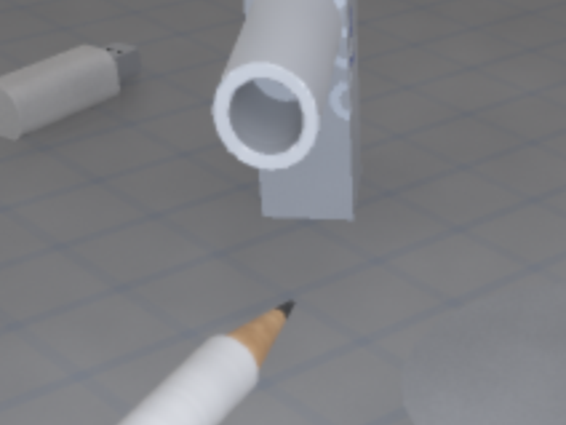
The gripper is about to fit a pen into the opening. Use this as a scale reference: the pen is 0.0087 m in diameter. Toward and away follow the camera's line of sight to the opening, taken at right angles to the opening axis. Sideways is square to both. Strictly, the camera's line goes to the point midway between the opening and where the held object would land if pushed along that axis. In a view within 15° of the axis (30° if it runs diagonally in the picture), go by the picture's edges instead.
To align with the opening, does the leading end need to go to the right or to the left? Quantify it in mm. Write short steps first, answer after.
Leading end at (291, 302), opening at (265, 118)
Gap along the axis ≈ 68.8 mm
Pushed straight in, it lands at (332, 122)
Its miss has a component of 65.4 px to the right
Scale that way ≈ 5.59 px/mm
Offset = 65.4 / 5.59 = 11.7 mm
Final answer: Left, 11.7 mm
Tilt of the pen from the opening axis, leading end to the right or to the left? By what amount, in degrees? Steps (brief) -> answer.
Leading end at (291, 302)
30 mm back along its center line: (191, 402)
If it were straight, that would be at (266, 415)
The difference has a component of 75.8 px to the left
At about 7.93 px/mm, that's 75.8 / 7.93 = 9.6 mm
Its back end leans asin(9.6 / 30) = 19° that way, so its leading end points to the right
Final answer: Right, 19 degrees
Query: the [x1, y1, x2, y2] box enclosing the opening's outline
[228, 80, 302, 155]
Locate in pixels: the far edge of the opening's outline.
(256, 153)
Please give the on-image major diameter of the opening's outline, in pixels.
80 px
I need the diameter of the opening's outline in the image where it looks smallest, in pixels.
70 px
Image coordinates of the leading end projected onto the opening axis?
(207, 299)
